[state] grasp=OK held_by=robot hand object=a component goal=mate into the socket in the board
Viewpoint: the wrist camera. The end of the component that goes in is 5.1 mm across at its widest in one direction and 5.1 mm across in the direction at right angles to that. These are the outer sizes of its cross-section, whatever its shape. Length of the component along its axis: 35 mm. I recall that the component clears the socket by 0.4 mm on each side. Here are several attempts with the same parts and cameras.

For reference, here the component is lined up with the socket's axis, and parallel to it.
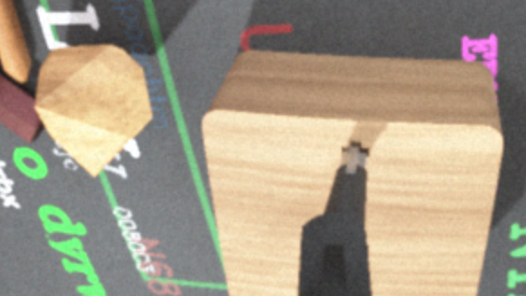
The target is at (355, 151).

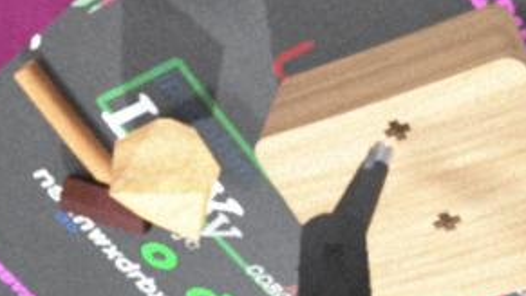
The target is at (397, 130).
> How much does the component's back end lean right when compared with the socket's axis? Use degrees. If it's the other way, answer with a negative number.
-12.9
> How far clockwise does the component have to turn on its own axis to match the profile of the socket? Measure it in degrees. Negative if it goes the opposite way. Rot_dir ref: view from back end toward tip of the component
-9.8
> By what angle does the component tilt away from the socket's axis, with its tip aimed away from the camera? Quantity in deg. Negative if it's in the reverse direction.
-6.4
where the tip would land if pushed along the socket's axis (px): (385, 126)

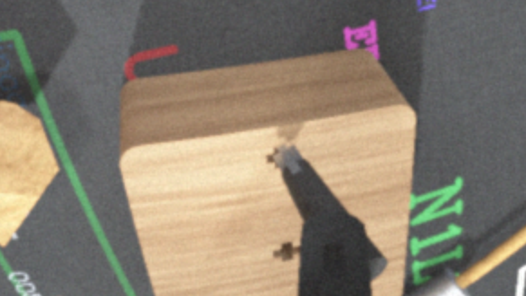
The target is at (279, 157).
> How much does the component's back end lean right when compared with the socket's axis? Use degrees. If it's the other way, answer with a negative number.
7.8
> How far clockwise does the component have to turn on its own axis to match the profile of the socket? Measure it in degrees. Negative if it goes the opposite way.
20.2
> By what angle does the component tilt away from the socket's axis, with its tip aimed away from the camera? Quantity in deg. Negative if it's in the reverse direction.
-5.8
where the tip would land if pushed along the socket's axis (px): (281, 144)

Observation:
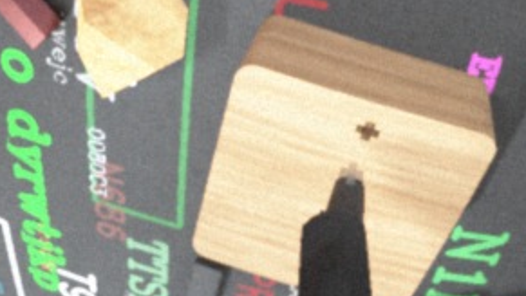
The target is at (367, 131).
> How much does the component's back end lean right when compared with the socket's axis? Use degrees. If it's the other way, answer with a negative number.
0.4
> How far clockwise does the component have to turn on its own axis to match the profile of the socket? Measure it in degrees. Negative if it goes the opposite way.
8.3
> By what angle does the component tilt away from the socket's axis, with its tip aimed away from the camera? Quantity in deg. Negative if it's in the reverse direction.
8.3
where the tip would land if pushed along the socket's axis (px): (359, 127)

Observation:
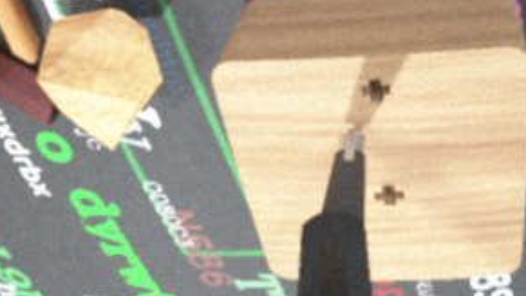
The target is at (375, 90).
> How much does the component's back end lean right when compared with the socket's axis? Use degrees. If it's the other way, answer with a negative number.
1.1
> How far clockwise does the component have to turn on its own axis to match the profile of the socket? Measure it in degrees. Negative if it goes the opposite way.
-6.5
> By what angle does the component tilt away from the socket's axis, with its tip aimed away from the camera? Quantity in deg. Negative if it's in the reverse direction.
-6.1
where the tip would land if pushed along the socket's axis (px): (353, 129)

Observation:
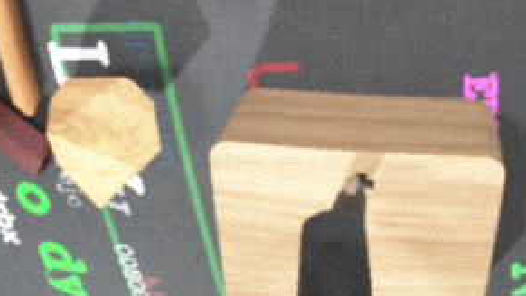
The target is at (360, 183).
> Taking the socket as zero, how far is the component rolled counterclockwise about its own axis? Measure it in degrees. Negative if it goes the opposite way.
0.0
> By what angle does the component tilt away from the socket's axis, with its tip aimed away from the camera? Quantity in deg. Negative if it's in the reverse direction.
9.3
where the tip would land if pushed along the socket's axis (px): (354, 183)

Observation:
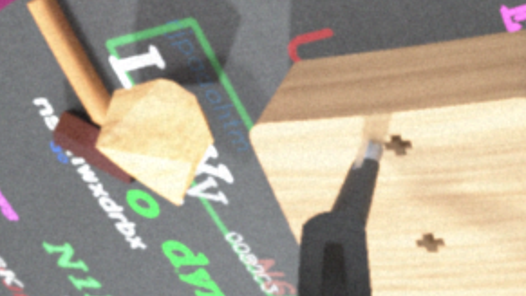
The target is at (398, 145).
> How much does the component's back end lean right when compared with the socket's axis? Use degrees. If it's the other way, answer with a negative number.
1.4
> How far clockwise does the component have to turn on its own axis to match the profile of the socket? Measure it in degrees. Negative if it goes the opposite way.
8.3
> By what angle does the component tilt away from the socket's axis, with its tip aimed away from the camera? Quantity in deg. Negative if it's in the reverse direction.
-2.3
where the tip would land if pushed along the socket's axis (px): (372, 144)
